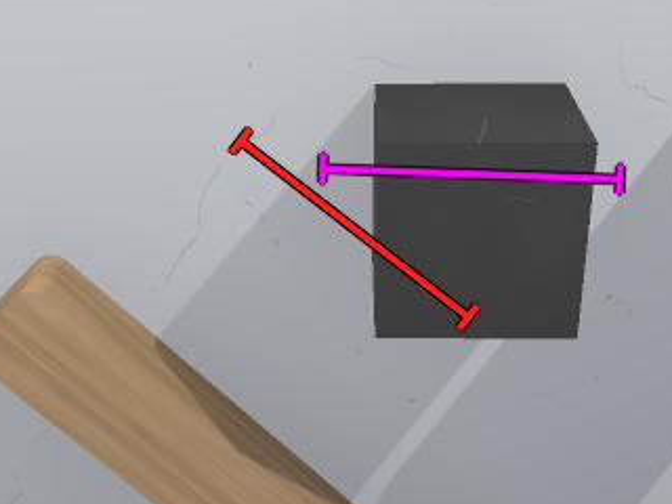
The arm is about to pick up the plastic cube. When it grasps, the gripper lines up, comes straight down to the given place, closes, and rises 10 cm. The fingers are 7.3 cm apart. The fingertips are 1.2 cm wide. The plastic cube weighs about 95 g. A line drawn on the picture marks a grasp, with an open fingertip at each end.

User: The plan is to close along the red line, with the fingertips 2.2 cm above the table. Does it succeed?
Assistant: No
